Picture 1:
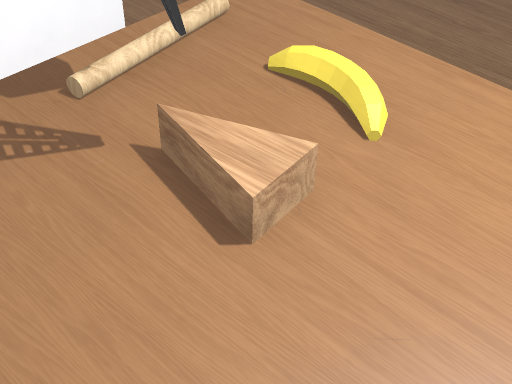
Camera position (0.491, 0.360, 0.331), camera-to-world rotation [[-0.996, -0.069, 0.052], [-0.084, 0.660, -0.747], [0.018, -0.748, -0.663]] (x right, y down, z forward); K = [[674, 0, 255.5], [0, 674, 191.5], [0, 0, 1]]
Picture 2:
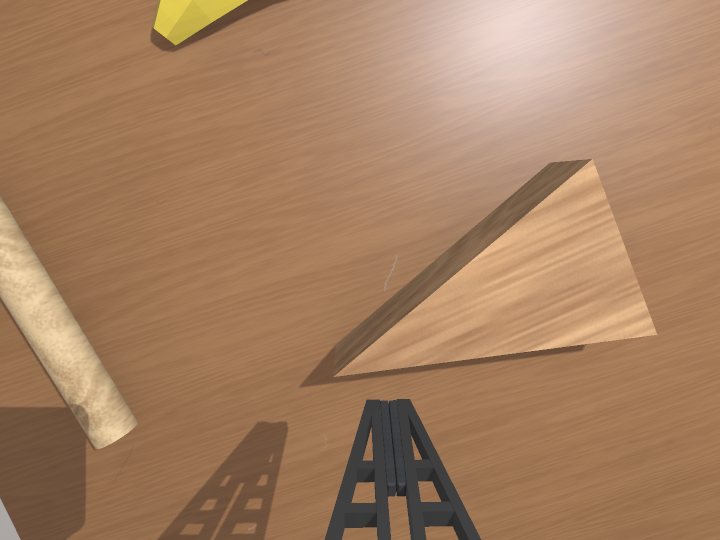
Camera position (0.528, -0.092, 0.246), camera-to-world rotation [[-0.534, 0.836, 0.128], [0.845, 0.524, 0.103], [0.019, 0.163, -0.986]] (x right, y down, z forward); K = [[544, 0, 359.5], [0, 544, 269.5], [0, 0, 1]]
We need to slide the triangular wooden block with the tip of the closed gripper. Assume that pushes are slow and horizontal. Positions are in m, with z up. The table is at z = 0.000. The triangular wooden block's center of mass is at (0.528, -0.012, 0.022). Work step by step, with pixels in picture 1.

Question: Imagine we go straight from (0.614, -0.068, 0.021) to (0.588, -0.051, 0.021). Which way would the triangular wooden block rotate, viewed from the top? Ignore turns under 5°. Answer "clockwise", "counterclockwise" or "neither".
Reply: Center of mass: (240, 169)
Path: (139, 116) to (168, 131)
The line of the push goes through the center of mass.
That leaves almost no lever to turn it.
Answer: neither
